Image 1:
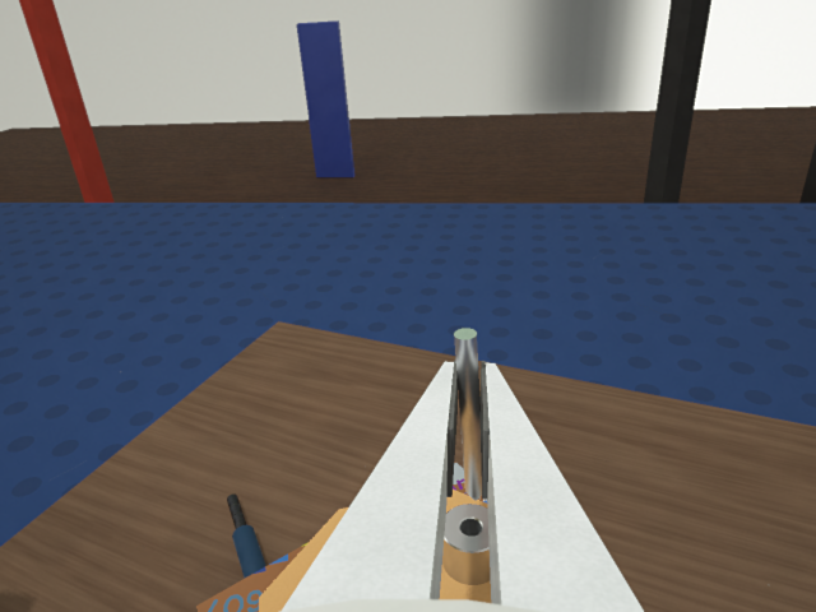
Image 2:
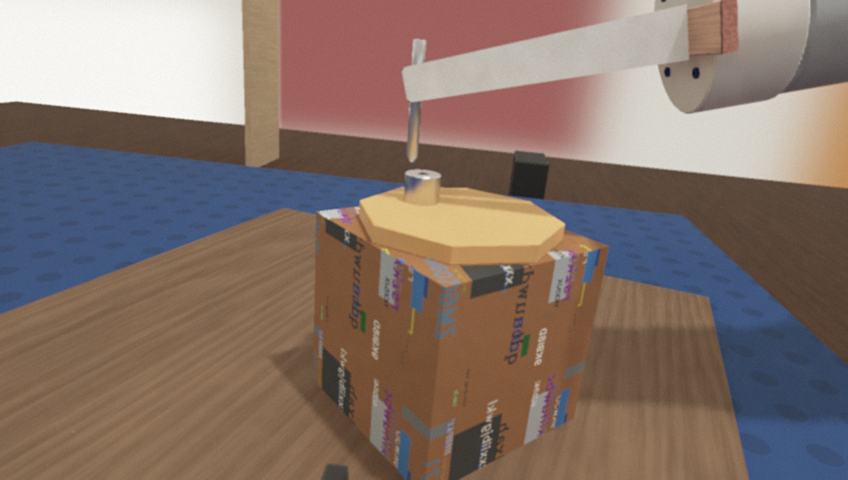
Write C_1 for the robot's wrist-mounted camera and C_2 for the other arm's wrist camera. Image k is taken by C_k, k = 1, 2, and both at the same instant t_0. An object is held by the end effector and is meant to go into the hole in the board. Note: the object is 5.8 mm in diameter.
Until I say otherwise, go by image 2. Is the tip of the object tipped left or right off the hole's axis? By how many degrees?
0 degrees
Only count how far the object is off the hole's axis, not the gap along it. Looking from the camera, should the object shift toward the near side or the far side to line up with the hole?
Near side
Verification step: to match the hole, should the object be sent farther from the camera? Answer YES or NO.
NO
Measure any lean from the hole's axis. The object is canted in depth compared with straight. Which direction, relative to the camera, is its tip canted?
Away from the camera
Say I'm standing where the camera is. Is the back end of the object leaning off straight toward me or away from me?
Toward
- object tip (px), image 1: (475, 497)
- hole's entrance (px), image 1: (470, 526)
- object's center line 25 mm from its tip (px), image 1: (471, 432)
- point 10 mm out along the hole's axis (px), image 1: (470, 502)
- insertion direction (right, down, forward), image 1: [0.06, 0.88, 0.47]
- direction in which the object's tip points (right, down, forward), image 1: [0.10, 0.88, 0.46]
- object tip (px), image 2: (411, 161)
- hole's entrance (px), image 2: (423, 173)
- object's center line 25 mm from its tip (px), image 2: (415, 111)
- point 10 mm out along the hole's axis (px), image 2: (424, 153)
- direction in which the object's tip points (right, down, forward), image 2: [-0.07, 0.93, 0.37]
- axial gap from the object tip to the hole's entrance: 5.2 mm
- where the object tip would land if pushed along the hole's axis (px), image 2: (410, 171)
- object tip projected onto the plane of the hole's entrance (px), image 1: (475, 509)
